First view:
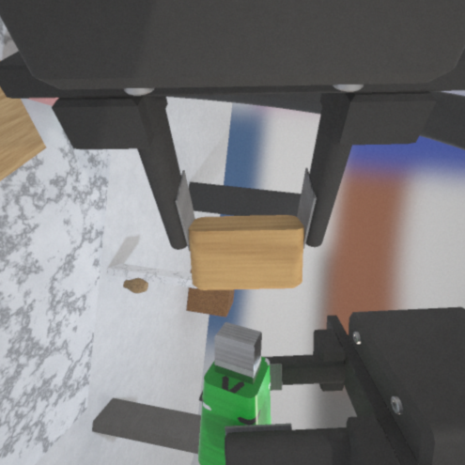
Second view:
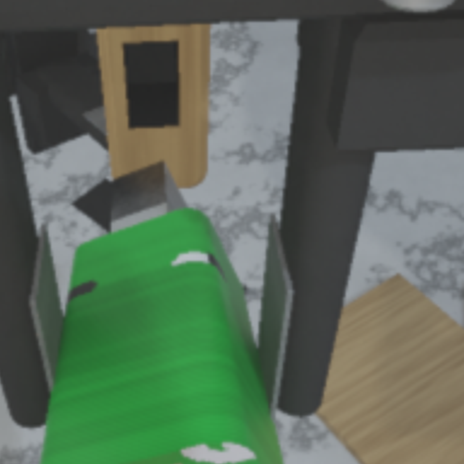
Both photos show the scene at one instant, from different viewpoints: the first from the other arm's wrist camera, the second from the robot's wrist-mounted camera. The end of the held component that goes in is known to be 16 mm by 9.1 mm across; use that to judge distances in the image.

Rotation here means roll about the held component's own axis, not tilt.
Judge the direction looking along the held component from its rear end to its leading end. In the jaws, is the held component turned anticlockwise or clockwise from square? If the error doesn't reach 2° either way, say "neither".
anticlockwise
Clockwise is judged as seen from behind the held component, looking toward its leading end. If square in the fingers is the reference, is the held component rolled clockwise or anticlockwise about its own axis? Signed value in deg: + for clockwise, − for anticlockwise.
-21
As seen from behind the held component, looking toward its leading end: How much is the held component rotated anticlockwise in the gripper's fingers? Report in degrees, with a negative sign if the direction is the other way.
21
